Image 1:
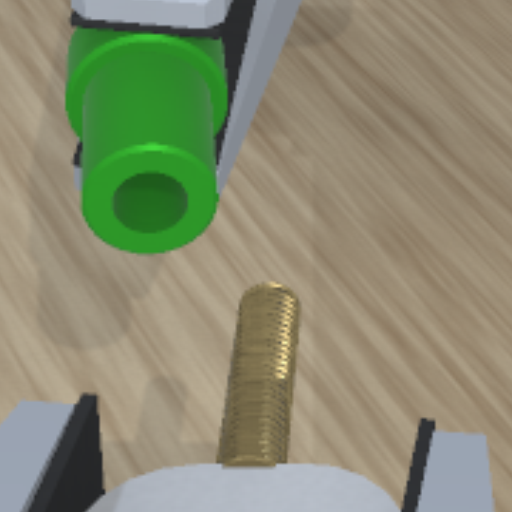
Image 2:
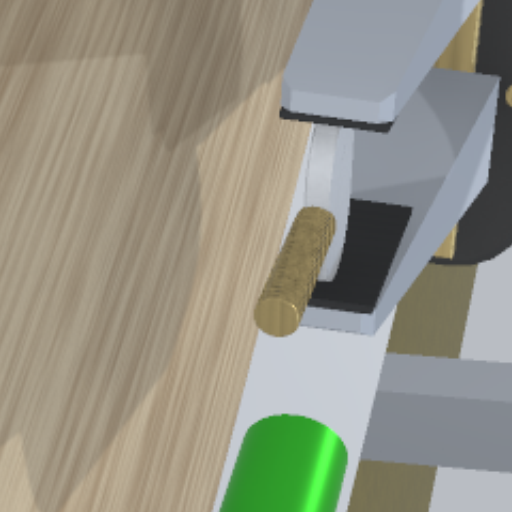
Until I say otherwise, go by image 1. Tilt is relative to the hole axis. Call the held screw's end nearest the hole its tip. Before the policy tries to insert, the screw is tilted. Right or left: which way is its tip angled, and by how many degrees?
Right, 8 degrees
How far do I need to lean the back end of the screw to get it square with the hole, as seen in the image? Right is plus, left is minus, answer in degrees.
8°
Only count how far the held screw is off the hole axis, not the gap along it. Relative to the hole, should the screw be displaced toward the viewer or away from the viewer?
Toward the viewer
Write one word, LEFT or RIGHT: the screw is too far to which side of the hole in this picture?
RIGHT
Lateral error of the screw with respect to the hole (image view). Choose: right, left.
Right
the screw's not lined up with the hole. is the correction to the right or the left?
to the left
